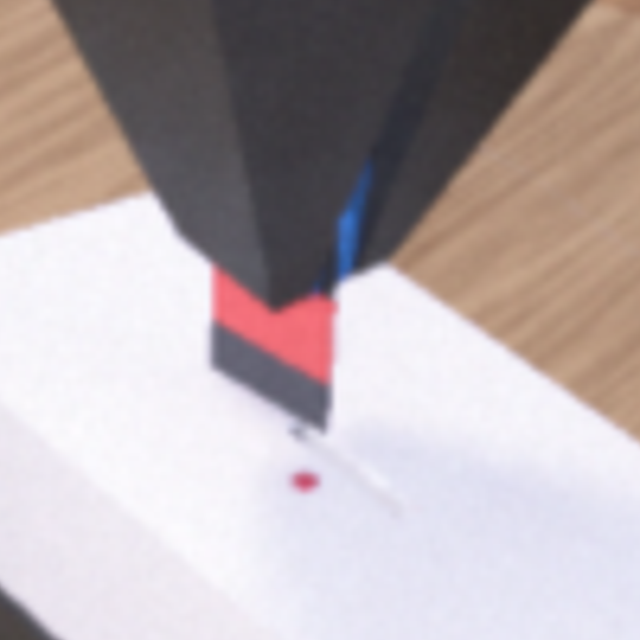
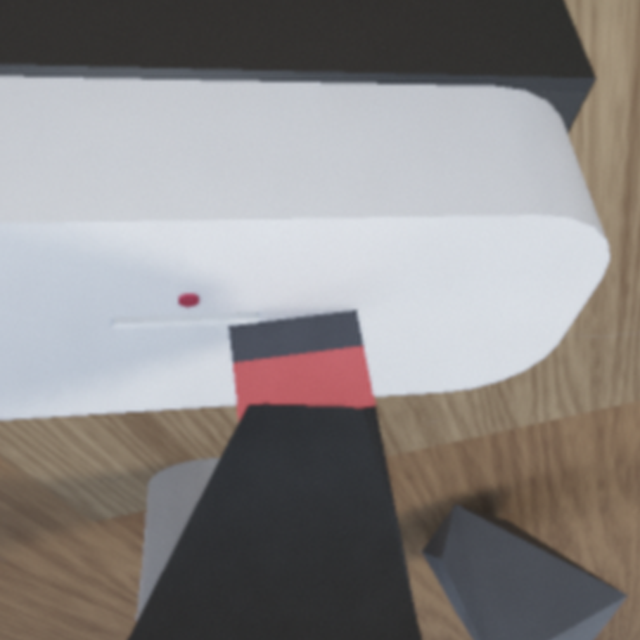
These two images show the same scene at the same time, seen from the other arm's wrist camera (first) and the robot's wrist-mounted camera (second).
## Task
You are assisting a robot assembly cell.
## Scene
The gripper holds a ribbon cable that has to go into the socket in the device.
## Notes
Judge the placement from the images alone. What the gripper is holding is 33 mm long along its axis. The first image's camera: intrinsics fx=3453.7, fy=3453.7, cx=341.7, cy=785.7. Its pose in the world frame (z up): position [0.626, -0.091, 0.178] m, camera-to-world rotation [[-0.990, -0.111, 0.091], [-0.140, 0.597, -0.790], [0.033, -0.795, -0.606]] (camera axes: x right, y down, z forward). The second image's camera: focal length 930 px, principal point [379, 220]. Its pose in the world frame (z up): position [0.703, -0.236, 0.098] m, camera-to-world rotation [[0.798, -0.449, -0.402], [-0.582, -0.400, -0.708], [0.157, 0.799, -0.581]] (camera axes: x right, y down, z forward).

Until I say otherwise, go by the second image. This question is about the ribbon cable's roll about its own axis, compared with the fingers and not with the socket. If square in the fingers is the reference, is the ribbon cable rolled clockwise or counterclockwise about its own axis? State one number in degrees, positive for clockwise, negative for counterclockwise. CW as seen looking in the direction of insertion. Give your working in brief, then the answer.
Across its tip, its midline runs from [227, 326] to [357, 310]
Square in the fingers, that would run from [228, 328] to [357, 309]
So it's rolled about 3° clockwise
Final answer: 3
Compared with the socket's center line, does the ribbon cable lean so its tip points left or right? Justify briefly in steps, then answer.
Tip at [293, 318]
10 mm back along its center line: [308, 415]
If it were straight, that would be at [304, 413]
The difference has a component of 3.5 px right
At about 11.05 px/mm, that's 3.5 / 11.05 = 0.3 mm
Its tail end leans asin(0.3 / 10) = 2° that way, so its tip points left
Final answer: Left
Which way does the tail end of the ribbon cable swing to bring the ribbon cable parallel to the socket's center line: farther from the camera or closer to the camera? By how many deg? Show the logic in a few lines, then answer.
Tip at [293, 318]
10 mm back along its center line: [308, 415]
If it were straight, that would be at [304, 413]
The difference has a component of 2.9 px farther from the camera
At about 4.7 px/mm, that's 2.9 / 4.7 = 0.6 mm
Its tail end leans asin(0.6 / 10) = 3° that way, so its tip points closer to the camera
Final answer: 3 degrees closer
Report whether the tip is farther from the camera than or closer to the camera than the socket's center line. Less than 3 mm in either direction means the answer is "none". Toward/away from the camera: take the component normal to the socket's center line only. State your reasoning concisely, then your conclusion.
The second image: tip at [293, 318], socket at [187, 319]
The first image: tip at [267, 399], socket at [350, 467]
Let g be the gap along the axis, d the offset away from the second image's camera, and s the offset to the right in the second image
s ≈ 9.9 mm
In the second image it looks 0.5 mm out along the axis: 0.86 g + 0.51 d - 0.03 s = 0.5
In the first image it looks -6.0 mm across the axis (right is positive): 0.73 d - 0.68 s = -6.0
Solving: g = 0.3 mm, d = 1.0 mm
Final answer: none
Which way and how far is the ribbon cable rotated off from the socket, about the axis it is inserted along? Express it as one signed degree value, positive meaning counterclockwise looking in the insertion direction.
+6°
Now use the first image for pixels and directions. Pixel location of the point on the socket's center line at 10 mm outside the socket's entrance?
[355, 340]
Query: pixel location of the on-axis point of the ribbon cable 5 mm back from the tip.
[271, 335]
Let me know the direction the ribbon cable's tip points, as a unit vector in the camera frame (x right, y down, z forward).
[-0.06, 0.83, 0.55]
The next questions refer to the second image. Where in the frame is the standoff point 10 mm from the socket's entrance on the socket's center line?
[192, 417]
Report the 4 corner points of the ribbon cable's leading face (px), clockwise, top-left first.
[227, 325], [357, 309], [357, 312], [228, 328]
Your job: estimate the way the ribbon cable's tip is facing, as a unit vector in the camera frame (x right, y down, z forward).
[-0.18, -0.83, 0.53]
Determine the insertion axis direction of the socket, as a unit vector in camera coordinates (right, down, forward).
[-0.16, -0.80, 0.58]
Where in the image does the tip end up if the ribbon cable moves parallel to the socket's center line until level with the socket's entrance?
[292, 315]
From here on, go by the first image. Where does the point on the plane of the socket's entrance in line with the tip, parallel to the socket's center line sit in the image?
[267, 403]
